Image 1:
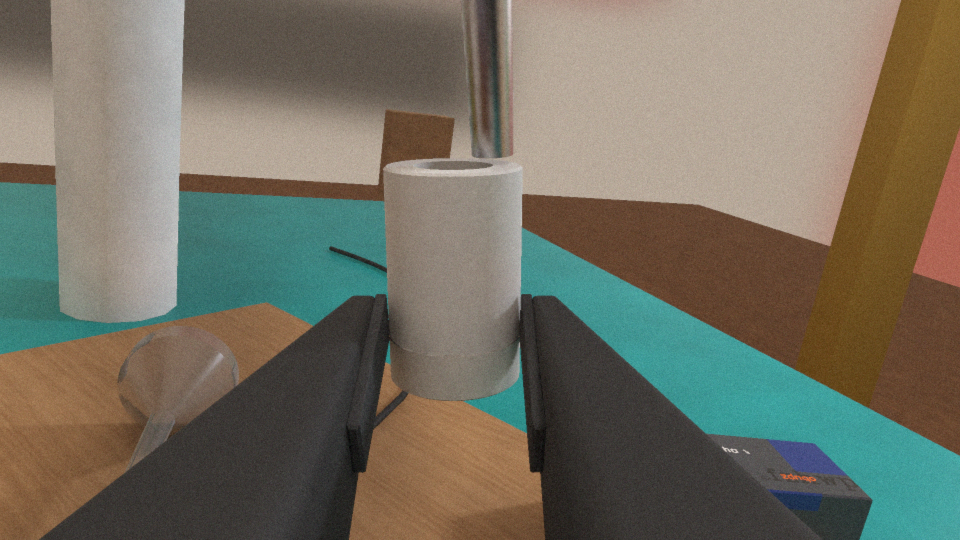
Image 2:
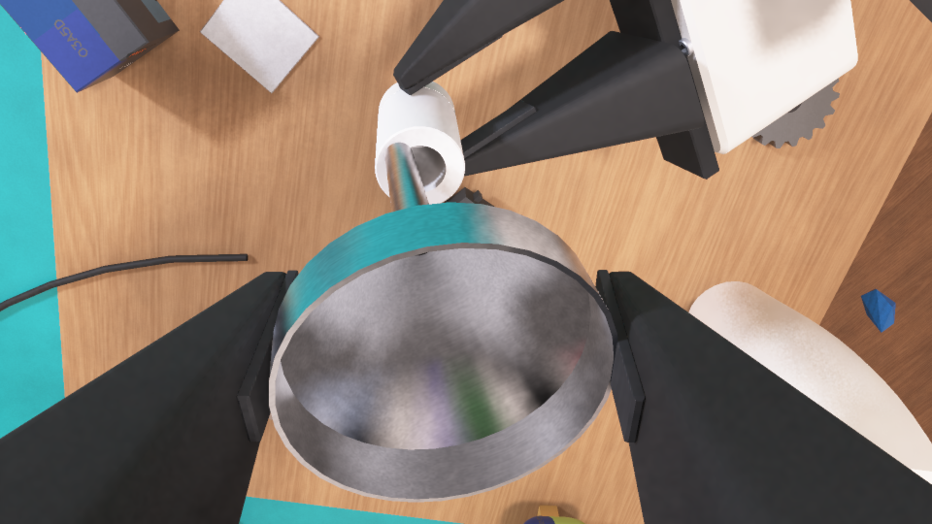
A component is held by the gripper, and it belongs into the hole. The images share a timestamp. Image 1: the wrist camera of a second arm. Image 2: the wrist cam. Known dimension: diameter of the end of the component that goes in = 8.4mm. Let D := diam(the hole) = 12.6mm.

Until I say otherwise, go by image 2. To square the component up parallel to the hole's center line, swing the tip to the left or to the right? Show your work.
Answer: Tip at (398, 155)
50 mm back along its center line: (425, 277)
If it were straight, that would be at (399, 278)
The difference has a component of 26.9 px to the right
At about 5.77 px/mm, that's 26.9 / 5.77 = 4.7 mm
Its tail end leans asin(4.7 / 50) = 5° that way, so its tip points to the left
=> right
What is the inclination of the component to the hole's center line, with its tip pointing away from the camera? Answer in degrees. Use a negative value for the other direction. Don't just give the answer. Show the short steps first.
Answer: Tip at (398, 155)
50 mm back along its center line: (425, 277)
If it were straight, that would be at (399, 278)
The difference has a component of 1.0 px further from the camera
At about 4.68 px/mm, that's 1.0 / 4.68 = 0.2 mm
Its tail end leans asin(0.2 / 50) = 0° that way
=> 0
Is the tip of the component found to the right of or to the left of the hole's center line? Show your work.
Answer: Tip at (398, 155), hole at (420, 169)
Gap along the axis ≈ 1.4 mm
Pushed straight in, it lands at (398, 152)
Its miss has a component of 20.9 px to the left
Scale that way ≈ 4.19 px/mm
Offset = 20.9 / 4.19 = 5.0 mm
=> left
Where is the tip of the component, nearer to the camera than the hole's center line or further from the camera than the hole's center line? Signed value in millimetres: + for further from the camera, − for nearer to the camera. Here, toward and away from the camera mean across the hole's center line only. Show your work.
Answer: Image 2: tip at (398, 155), hole at (420, 169)
Image 1: tip at (492, 154), hole at (453, 165)
Let g be the gap along the axis, d the offset away from image 2's camera, and s the offset to the right in image 2
s ≈ -5.0 mm
In image 2 it looks -3.5 mm out along the axis: 0.44 g + 0.9 d + 0.03 s = -3.5
In image 1 it looks 1.6 mm out along the axis: 0.99 g + 0.05 d - 0.1 s = 1.6
Solving: g = 1.3 mm, d = -4.4 mm
=> -4.4
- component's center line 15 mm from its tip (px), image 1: (488, 56)
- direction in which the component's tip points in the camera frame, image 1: [0.05, 0.94, 0.34]
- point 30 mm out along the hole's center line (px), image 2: (424, 234)
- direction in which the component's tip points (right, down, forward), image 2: [-0.18, -0.56, 0.81]
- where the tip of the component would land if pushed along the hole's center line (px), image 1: (492, 163)
